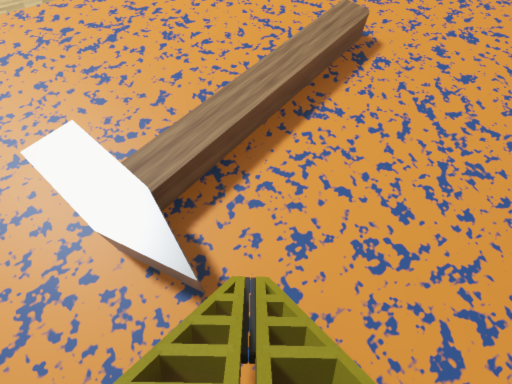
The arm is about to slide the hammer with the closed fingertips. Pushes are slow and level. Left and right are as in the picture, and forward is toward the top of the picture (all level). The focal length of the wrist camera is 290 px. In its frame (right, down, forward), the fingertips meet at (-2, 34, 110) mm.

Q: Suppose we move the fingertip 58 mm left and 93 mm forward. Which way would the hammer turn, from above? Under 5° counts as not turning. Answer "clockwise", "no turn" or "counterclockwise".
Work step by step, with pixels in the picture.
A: The push goes from (250, 281) to (142, 103).
In the picture, it goes mostly up.
The center of mass is at (134, 182). Projected to the push's height, it's at (131, 178).
The push's line passes right of the center of mass.
Pushing up, right of the center of mass, turns it counterclockwise.
Answer: counterclockwise

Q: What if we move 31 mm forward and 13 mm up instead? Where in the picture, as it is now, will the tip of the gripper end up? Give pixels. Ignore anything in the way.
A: (251, 194)

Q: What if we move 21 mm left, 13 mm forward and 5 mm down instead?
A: (198, 252)

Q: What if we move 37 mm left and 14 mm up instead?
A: (140, 271)
